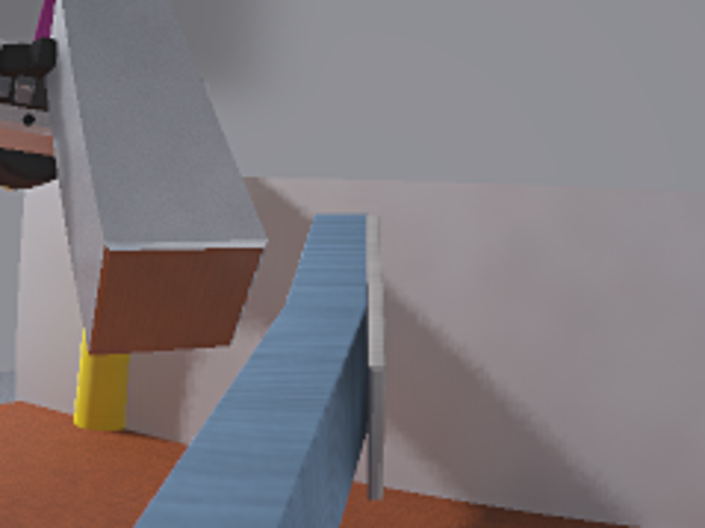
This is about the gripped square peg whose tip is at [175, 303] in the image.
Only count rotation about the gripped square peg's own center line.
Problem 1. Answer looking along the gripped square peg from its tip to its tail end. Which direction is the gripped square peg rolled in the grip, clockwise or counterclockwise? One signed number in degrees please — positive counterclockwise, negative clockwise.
10
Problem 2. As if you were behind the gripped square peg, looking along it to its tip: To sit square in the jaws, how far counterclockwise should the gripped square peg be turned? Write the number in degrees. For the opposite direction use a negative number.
10
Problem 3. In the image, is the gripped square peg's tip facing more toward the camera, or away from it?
toward
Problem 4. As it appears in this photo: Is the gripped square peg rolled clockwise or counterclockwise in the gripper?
counterclockwise
